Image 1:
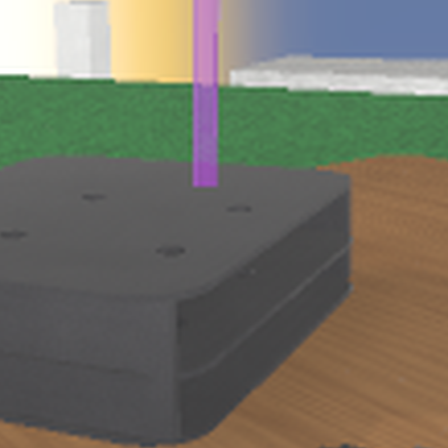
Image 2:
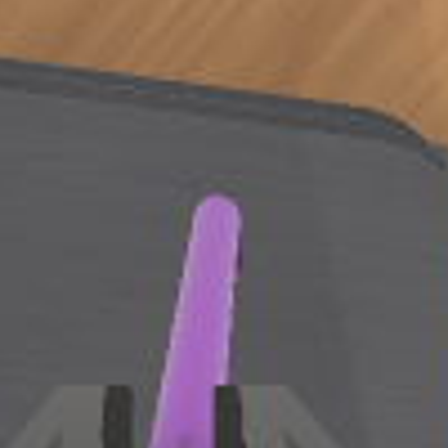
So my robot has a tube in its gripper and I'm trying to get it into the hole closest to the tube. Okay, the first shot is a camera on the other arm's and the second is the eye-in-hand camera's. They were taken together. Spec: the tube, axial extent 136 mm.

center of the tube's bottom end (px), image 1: (205, 185)
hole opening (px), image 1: (171, 250)
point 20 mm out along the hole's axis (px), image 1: (168, 161)
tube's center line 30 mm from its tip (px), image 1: (206, 46)
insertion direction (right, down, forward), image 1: [0.05, 0.98, 0.19]
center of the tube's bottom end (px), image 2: (217, 218)
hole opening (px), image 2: (216, 263)
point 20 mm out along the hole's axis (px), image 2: (220, 299)
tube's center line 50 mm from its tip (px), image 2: (204, 307)
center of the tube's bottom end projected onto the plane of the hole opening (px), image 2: (214, 195)
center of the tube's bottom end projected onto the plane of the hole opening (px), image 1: (207, 252)
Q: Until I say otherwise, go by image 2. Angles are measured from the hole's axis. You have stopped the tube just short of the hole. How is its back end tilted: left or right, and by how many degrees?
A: Left, 3°
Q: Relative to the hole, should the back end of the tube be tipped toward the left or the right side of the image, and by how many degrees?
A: Toward the right side, 3 degrees
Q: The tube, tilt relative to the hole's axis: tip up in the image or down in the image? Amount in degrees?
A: down, 1 deg
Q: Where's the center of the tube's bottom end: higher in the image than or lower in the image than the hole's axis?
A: higher
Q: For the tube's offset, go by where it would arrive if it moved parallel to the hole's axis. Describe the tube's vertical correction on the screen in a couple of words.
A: Move it down
